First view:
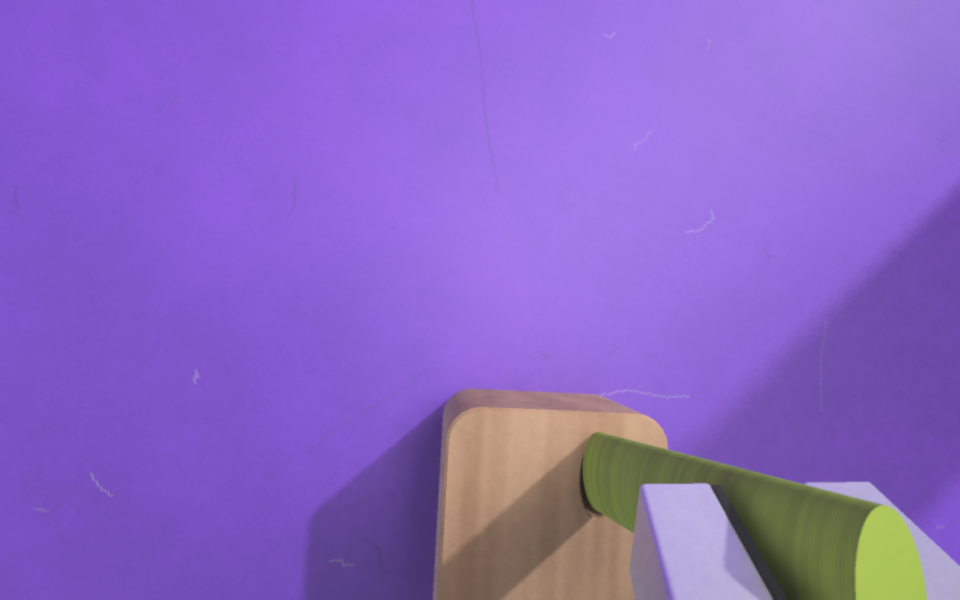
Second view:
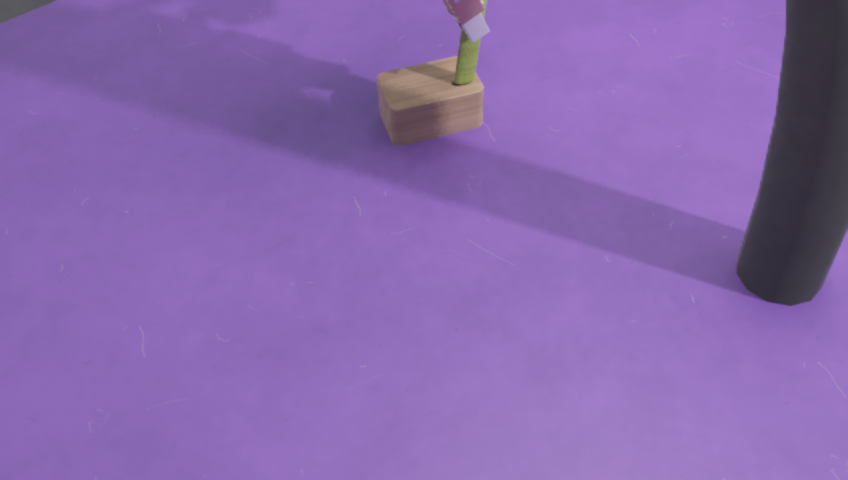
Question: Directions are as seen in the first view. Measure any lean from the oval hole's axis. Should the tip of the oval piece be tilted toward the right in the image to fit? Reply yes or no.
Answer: yes
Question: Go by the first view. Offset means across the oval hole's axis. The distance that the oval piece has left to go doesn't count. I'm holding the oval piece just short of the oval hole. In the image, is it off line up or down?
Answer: up
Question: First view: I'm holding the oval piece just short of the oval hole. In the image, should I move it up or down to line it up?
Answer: down
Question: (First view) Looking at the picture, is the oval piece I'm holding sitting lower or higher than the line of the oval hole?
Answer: higher
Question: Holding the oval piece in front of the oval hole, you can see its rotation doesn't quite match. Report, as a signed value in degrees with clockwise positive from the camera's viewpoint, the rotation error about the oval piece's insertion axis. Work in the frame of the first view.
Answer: -3 degrees
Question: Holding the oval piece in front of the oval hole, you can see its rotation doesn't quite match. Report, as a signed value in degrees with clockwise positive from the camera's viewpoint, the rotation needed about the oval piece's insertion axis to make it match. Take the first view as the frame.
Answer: +3 degrees
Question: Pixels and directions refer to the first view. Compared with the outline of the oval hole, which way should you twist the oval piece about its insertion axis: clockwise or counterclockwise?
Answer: Twist it clockwise.
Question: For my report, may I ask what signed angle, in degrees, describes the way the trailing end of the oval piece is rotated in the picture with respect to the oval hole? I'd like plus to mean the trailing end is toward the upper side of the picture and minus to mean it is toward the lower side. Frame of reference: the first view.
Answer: +5°
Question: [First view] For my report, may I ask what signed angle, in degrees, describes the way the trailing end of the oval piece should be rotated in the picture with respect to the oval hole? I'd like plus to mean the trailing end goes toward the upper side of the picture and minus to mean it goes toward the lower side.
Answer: -5°
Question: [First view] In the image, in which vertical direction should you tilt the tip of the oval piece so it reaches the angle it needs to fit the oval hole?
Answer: Up
